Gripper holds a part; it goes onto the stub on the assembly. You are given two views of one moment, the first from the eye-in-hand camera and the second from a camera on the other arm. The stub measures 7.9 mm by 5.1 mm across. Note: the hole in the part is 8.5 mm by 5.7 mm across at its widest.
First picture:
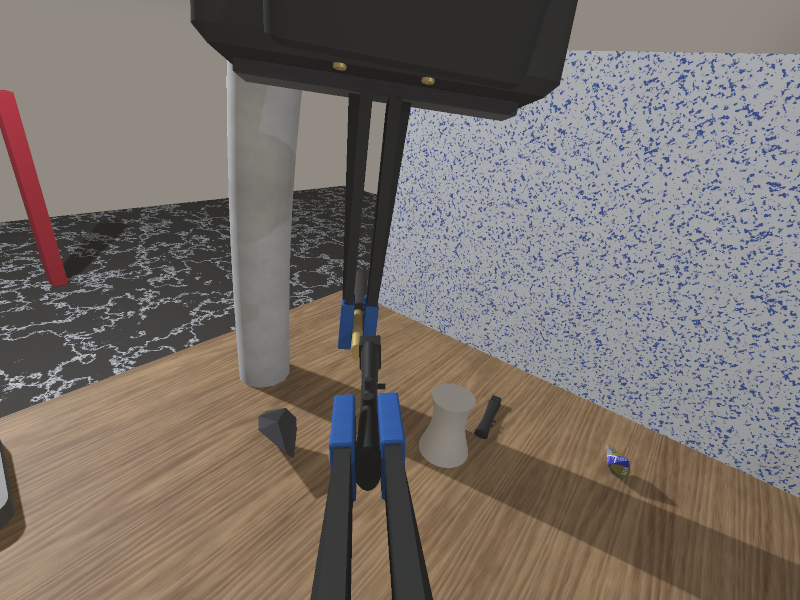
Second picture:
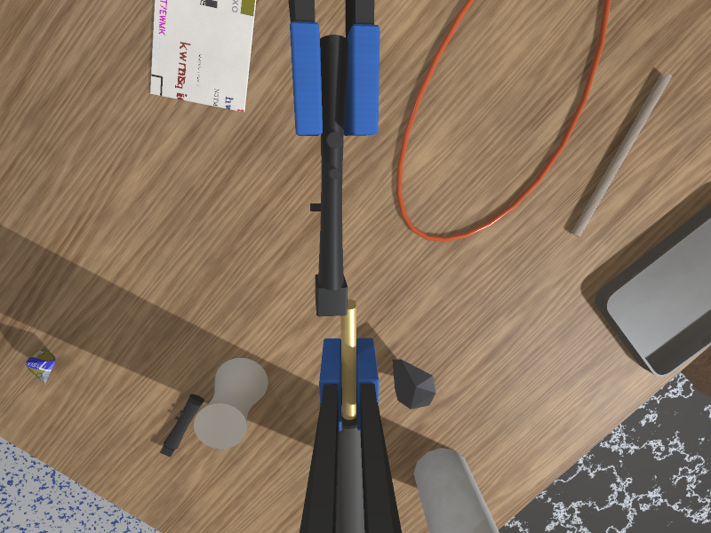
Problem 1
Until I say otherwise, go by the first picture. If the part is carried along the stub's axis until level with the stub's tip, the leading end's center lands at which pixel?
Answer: x=370, y=346
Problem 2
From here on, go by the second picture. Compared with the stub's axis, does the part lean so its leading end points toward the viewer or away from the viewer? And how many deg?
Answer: Toward, 1°
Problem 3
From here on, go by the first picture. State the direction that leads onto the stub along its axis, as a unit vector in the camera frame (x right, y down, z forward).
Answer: [-0.09, -0.34, 0.93]
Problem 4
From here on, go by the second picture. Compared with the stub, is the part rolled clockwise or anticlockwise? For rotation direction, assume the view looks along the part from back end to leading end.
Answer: Anticlockwise
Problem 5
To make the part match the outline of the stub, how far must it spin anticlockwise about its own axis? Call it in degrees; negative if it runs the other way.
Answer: -7
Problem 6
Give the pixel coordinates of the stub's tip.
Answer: x=348, y=304
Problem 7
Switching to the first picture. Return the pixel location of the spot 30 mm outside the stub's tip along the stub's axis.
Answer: x=356, y=389
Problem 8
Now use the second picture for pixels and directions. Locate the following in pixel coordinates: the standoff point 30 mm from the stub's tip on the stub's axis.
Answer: x=347, y=212
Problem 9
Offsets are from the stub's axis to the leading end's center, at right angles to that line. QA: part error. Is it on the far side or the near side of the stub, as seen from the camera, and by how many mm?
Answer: Near side, 3 mm
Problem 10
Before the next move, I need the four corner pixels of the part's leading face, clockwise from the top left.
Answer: x=315, y=300, x=342, y=299, x=347, y=315, x=316, y=317
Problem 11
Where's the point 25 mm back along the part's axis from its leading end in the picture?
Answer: x=331, y=230
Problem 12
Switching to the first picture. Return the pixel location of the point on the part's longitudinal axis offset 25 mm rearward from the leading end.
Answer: x=369, y=377
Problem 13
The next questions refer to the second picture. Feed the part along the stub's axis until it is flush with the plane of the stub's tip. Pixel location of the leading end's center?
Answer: x=330, y=309
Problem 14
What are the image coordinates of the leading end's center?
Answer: x=330, y=307
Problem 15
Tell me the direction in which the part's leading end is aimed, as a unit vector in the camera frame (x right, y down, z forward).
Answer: [-0.03, 0.95, 0.32]
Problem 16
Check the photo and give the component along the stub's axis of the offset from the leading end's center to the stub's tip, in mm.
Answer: 0 mm
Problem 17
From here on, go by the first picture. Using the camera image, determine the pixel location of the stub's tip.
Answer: x=357, y=352
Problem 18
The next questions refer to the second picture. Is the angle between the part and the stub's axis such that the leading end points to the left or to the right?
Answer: Left
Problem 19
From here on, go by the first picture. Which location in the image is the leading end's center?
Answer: x=370, y=347
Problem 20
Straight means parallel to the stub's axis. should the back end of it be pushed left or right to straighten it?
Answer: right
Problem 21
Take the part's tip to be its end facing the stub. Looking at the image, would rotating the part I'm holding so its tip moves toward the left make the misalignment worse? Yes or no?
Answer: No
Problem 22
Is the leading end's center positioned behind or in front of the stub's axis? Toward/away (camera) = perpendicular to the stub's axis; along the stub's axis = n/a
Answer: In front
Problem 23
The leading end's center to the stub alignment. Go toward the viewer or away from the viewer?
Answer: Away
